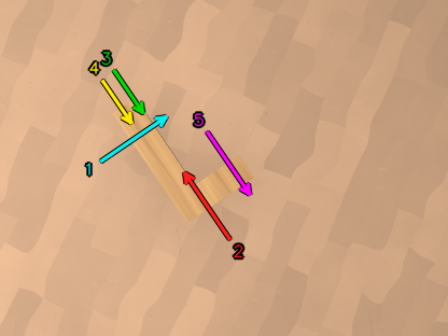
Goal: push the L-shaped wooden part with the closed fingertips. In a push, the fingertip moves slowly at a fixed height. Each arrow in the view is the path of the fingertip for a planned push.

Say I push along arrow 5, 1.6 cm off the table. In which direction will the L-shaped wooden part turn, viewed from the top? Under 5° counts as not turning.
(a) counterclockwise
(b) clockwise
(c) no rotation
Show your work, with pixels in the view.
The push goes from [207, 132] to [249, 193].
In the view, it goes mostly down.
The center of mass is at [180, 167].
The push's line passes right of the center of mass.
Pushing down, right of the center of mass, turns it clockwise.
Answer: b
